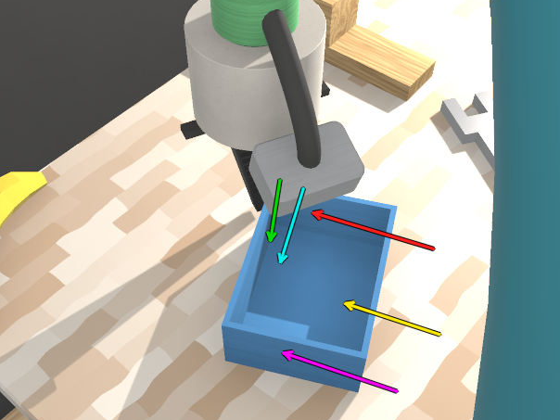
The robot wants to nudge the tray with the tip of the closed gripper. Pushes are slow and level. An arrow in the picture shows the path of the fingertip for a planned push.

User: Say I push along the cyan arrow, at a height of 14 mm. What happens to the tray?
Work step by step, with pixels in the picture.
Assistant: The push goes from (303, 188) to (280, 262).
In the picture, it goes mostly down.
The center of mass is at (312, 286).
The push's line passes left of the center of mass.
Pushing down, left of the center of mass, turns it counterclockwise.
Answer: It slides, and turns counterclockwise by about 25° (seen from above).
